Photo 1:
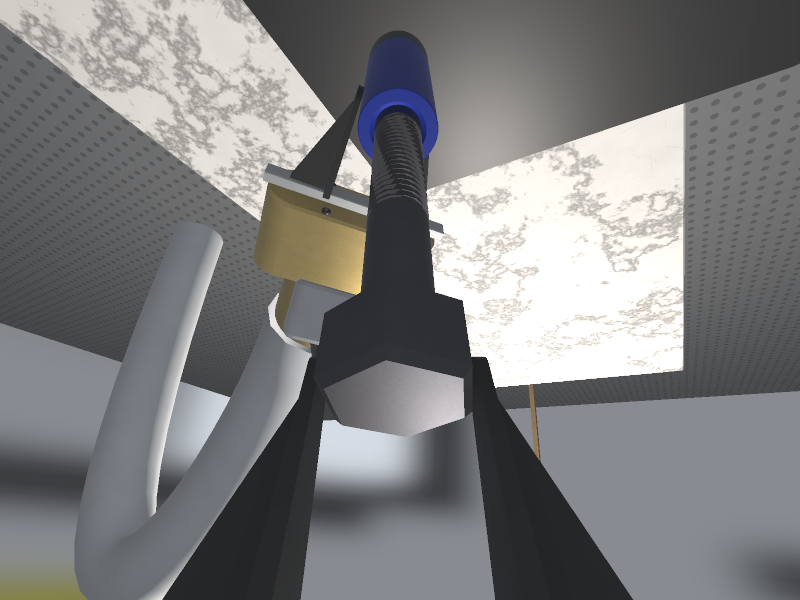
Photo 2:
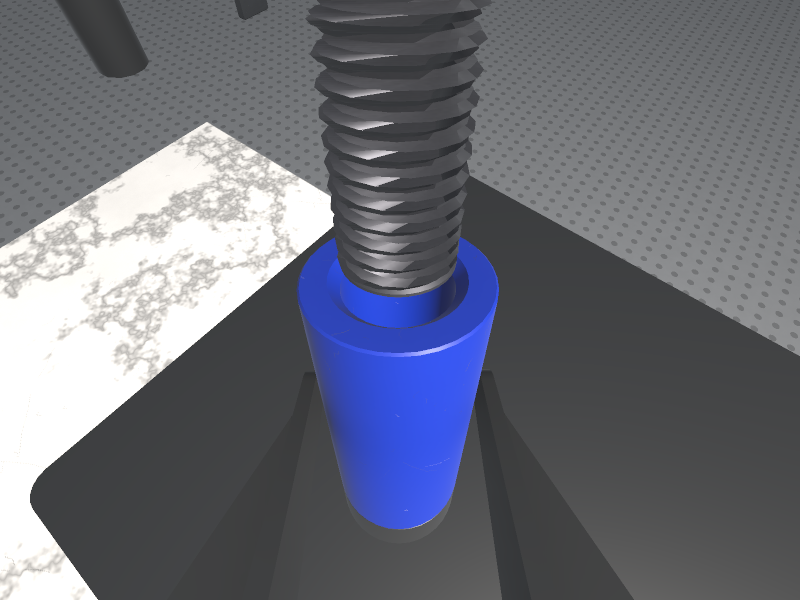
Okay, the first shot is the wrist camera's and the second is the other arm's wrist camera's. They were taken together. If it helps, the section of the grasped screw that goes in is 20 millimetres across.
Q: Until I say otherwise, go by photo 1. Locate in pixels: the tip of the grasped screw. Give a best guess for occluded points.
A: (398, 135)
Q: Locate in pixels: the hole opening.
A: (398, 131)
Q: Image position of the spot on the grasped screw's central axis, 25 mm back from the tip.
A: (397, 164)
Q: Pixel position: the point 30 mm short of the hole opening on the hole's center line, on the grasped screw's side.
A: (397, 165)
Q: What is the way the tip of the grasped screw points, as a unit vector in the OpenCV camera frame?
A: [0.00, -0.72, 0.69]
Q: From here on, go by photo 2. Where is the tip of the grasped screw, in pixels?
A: (398, 260)
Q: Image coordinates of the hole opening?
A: (397, 276)
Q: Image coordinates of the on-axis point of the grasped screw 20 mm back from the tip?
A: (397, 140)
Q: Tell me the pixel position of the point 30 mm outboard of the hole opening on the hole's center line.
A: (396, 87)
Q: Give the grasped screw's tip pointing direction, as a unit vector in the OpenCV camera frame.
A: [0.00, 0.72, 0.69]
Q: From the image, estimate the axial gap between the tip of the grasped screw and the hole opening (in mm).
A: 4 mm
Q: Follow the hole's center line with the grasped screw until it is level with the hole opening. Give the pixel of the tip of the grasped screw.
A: (398, 276)
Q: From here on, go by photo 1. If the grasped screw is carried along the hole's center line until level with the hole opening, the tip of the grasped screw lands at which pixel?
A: (398, 131)
